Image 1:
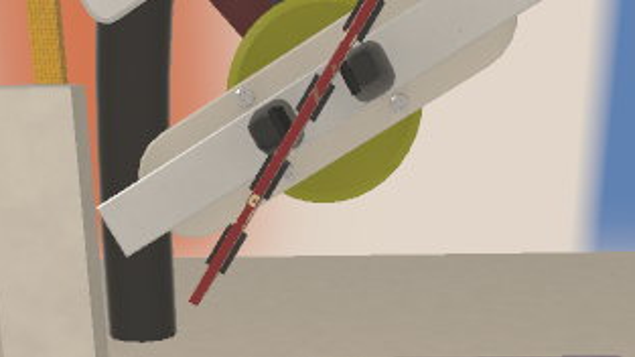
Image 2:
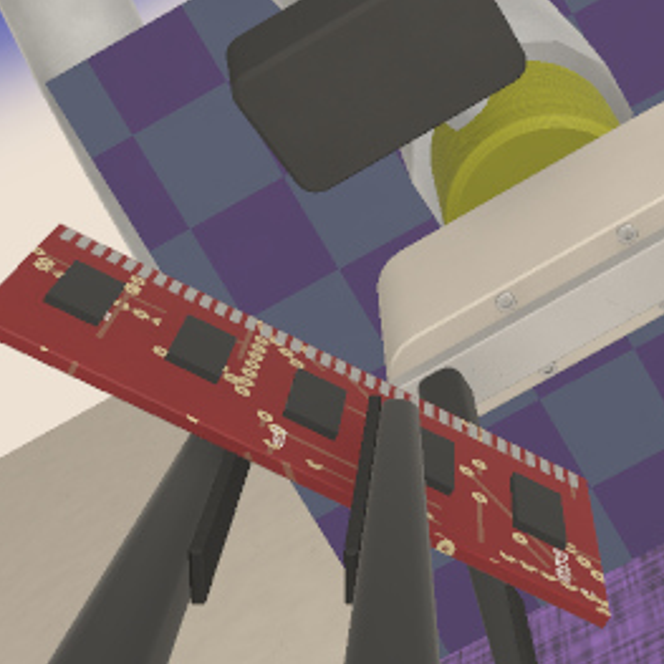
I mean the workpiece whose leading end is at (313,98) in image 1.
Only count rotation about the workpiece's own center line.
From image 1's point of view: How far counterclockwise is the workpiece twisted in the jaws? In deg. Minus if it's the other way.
28
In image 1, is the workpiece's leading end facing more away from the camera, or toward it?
toward
